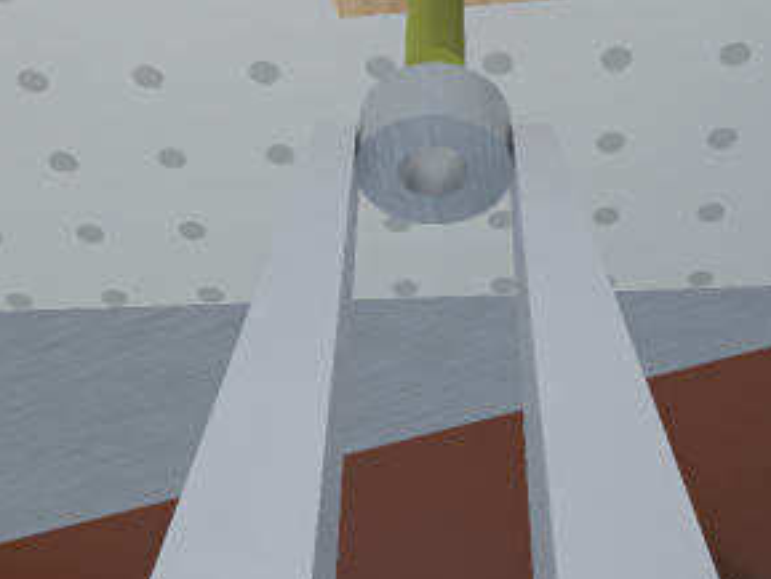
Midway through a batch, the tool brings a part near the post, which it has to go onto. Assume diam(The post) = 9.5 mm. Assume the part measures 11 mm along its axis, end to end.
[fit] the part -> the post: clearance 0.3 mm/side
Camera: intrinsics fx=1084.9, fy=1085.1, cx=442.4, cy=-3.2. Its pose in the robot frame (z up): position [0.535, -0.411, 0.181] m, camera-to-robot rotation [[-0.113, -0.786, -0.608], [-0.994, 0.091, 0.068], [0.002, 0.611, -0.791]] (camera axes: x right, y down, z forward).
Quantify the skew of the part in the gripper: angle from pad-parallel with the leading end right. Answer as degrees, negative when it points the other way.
1
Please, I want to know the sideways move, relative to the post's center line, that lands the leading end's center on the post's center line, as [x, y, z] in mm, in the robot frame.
[0.0, 0.0, 0.0]
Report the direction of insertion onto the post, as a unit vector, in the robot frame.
[0.00, 0.00, -1.00]
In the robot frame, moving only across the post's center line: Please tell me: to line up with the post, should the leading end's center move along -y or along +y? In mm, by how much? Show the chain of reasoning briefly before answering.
Move right ≈ 0.0 mm, along [-0.12, -0.99, 0.00]
Move farther from the camera ≈ 0.0 mm, along [-0.99, 0.12, 0.00]
y: 0.0 × -0.99 + 0.0 × 0.12 = 0.0 mm
=> 0.0 mm
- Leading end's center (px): (435, 118)
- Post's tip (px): (435, 71)
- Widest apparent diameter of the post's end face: 62 px
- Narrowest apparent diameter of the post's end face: 46 px
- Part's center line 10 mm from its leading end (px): (434, 168)
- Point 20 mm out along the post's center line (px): (434, 167)
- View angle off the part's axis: 44 degrees
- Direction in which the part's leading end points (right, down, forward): [0.01, -0.61, 0.79]
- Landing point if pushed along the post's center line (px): (435, 71)
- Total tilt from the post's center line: 1 degree
